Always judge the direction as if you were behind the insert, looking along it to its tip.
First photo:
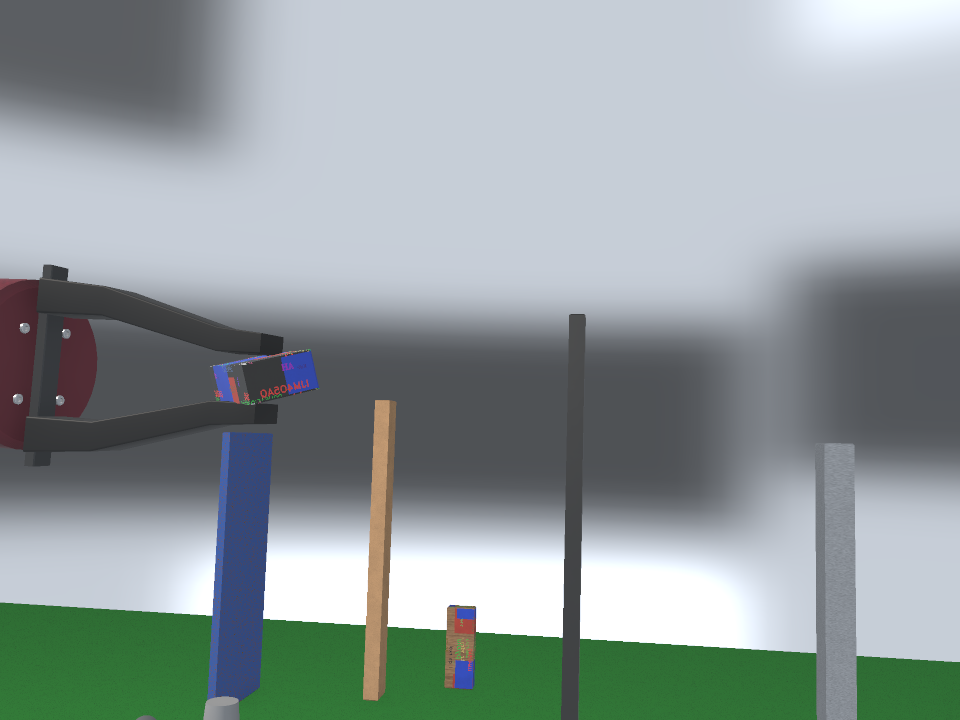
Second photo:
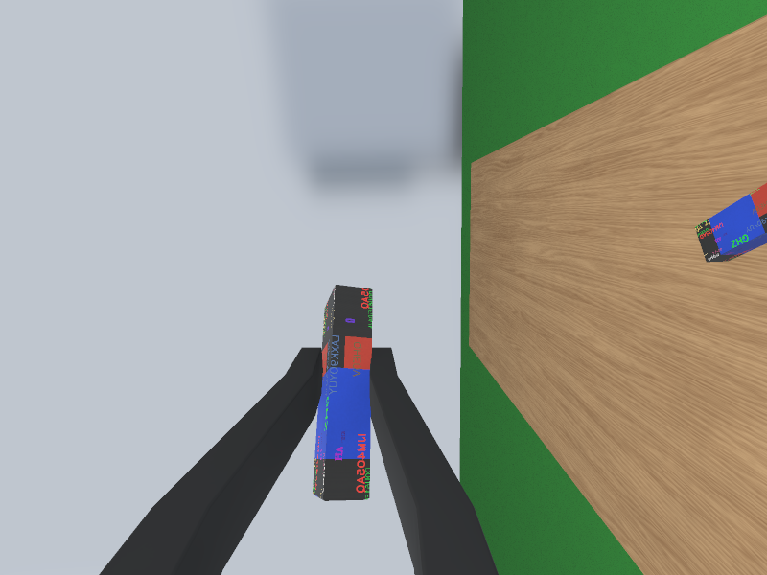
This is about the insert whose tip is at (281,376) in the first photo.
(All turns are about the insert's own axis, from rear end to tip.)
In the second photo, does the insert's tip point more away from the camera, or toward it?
away

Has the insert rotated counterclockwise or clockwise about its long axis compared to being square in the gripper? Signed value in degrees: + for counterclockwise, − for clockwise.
-17

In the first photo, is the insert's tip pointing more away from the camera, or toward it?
toward
